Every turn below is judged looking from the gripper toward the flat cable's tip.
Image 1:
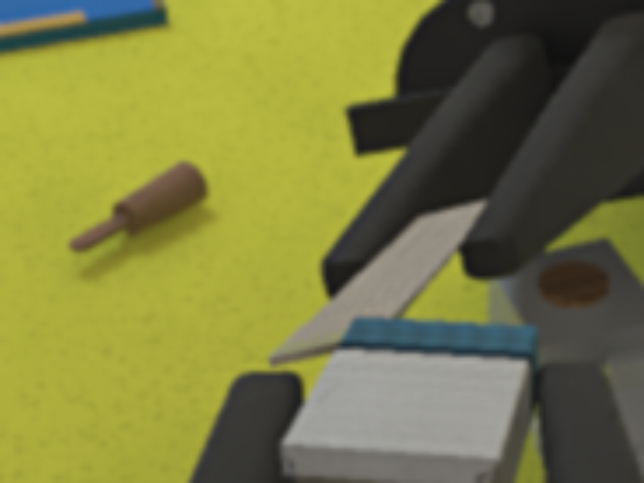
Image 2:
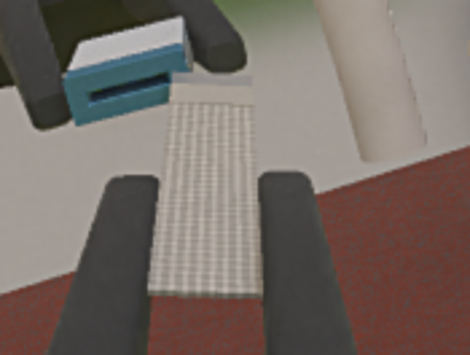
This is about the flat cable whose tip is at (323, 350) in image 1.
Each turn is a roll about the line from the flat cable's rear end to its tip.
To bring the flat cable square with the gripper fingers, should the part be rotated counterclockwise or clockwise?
Counterclockwise
